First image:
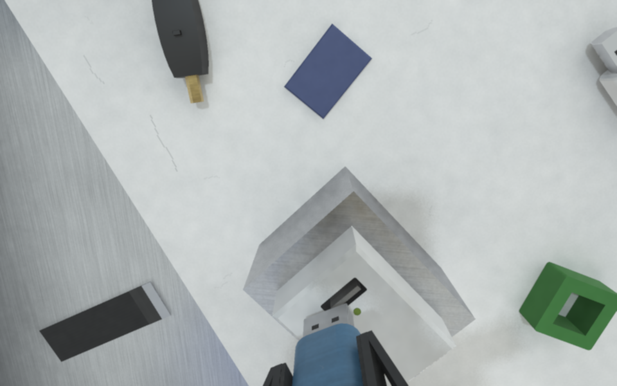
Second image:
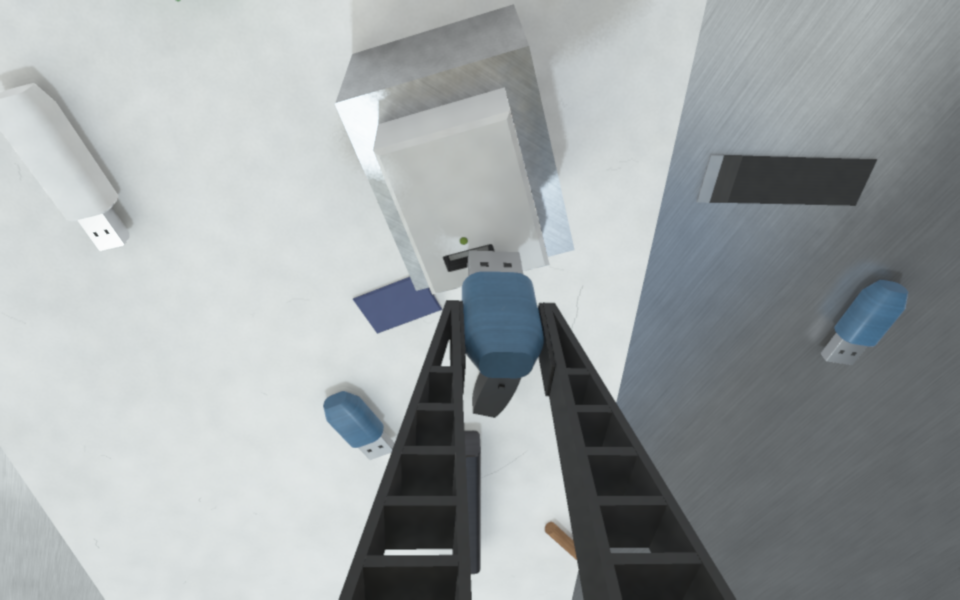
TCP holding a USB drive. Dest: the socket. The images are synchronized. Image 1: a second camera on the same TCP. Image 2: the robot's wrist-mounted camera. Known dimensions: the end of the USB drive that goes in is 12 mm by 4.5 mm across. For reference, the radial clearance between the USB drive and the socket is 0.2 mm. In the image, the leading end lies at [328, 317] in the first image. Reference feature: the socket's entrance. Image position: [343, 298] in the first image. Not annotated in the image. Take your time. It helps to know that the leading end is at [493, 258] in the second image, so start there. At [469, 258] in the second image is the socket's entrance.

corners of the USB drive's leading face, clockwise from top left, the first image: [303, 318], [346, 302], [353, 316], [310, 332]
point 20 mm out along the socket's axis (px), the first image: [349, 345]
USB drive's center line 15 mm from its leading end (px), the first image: [330, 355]
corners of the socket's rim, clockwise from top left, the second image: [441, 256], [492, 243], [497, 259], [448, 272]
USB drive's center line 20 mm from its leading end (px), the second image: [499, 312]
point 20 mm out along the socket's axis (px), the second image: [473, 310]
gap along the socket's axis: 2.9 mm
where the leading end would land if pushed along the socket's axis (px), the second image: [492, 251]
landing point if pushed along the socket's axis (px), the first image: [328, 311]
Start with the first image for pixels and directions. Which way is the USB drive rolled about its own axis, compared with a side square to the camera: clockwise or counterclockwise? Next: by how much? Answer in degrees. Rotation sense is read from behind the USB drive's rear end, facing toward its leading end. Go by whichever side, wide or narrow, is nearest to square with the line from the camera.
counterclockwise, 21°
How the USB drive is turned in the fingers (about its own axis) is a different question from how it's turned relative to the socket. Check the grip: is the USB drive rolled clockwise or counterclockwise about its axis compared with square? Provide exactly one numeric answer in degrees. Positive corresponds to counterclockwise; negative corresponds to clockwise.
0
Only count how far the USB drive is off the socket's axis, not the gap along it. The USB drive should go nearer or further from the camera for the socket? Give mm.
Nearer, 3.7 mm.
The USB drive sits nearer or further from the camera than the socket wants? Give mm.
Further, 3.7 mm.
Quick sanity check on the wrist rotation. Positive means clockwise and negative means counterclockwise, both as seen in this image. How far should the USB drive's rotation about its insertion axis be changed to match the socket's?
-20°
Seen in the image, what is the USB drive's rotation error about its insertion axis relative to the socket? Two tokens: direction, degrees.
clockwise 20
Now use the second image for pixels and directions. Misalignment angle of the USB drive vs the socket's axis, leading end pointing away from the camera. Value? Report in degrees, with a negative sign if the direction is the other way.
0
